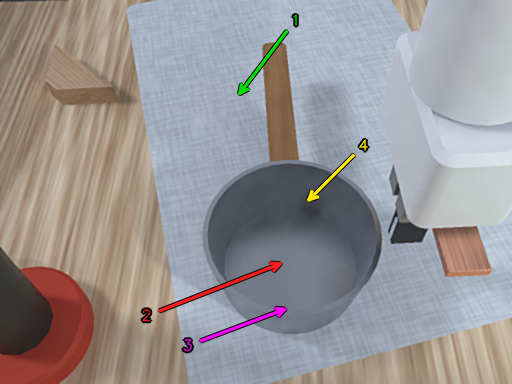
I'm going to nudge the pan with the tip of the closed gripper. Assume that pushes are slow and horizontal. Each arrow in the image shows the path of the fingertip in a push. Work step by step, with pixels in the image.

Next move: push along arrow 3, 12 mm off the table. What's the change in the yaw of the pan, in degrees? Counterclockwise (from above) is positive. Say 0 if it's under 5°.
Center of mass: [289, 238]
Path: [201, 340] to [284, 309]
Looking along the push, its line passes 46 mm right of the center of mass.
Pushing on the right turns it counterclockwise.
Answer: 28
